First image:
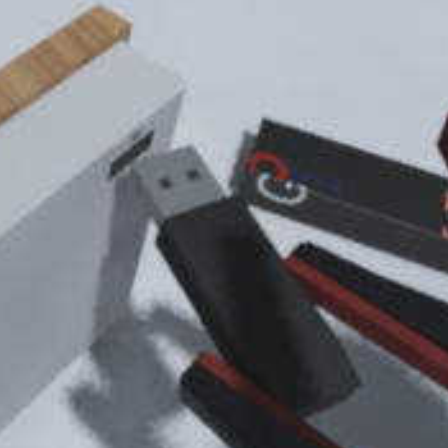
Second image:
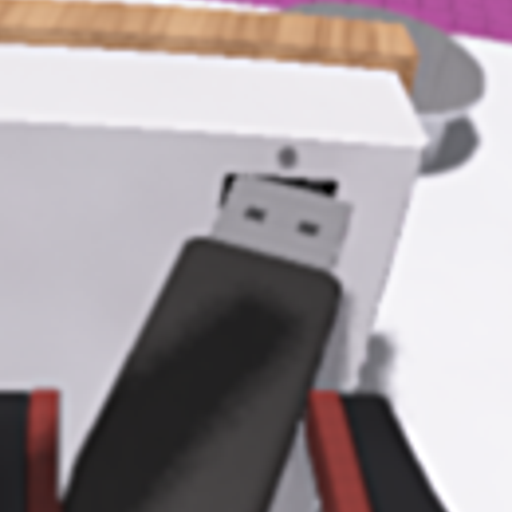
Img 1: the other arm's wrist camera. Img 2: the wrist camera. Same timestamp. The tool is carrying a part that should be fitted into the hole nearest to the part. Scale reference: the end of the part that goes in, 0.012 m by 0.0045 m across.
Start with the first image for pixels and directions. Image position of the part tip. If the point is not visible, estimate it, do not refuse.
[159, 160]

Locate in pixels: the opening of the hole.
[131, 154]

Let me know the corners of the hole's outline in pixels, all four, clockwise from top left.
[110, 163], [154, 127], [150, 146], [106, 182]

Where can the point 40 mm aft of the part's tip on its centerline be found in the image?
[295, 372]

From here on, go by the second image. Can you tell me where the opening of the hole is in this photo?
[278, 195]

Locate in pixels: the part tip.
[293, 203]

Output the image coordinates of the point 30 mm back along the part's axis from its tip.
[202, 421]

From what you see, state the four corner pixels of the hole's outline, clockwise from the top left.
[224, 172], [339, 180], [330, 217], [218, 210]

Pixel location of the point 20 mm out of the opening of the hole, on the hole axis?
[309, 320]

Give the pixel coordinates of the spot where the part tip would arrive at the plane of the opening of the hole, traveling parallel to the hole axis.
[285, 174]

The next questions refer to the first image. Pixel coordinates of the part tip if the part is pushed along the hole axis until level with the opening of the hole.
[134, 143]

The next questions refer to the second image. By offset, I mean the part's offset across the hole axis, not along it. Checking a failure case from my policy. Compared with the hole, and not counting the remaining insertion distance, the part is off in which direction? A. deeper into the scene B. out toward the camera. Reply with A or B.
B

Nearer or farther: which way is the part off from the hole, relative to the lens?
Nearer

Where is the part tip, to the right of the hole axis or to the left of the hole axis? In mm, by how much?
Right, 1 mm

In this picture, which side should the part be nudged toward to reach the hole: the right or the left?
It should be nudged toward the left.
